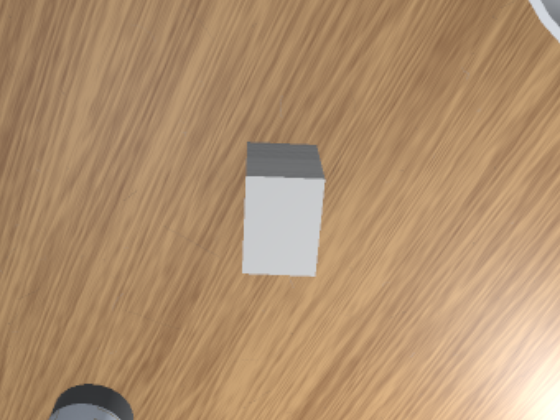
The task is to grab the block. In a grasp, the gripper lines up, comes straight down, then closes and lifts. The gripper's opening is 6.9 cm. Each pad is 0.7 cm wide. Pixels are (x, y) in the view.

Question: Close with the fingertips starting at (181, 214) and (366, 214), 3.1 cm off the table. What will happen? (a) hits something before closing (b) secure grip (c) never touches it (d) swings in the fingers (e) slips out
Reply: b
